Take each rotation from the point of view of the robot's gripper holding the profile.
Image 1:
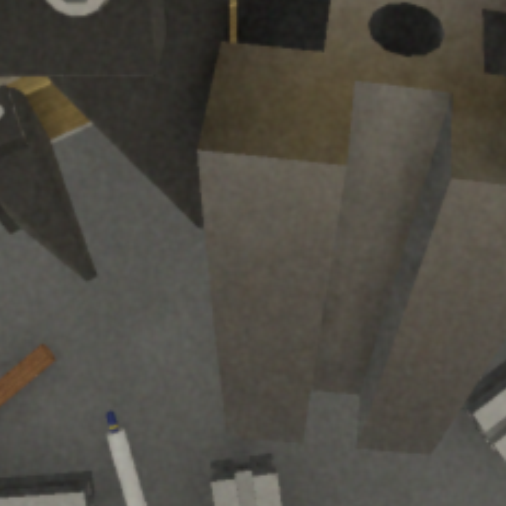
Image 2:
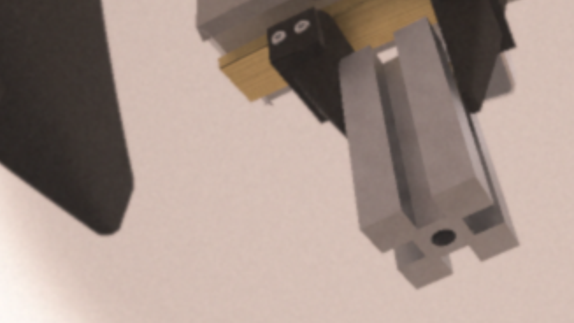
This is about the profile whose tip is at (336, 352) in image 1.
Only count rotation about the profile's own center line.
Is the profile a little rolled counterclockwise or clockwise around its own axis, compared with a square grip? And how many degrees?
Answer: clockwise, 5°
